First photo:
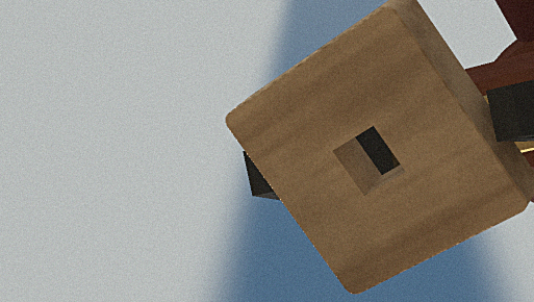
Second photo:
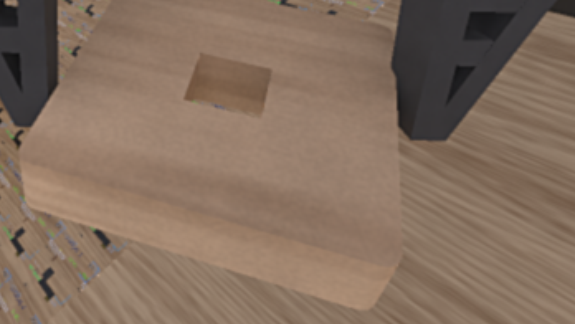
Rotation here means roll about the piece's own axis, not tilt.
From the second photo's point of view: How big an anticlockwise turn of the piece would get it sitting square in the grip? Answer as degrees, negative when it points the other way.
16
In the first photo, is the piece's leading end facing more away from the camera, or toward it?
Toward
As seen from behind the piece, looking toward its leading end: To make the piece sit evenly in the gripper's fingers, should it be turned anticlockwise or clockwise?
Anticlockwise
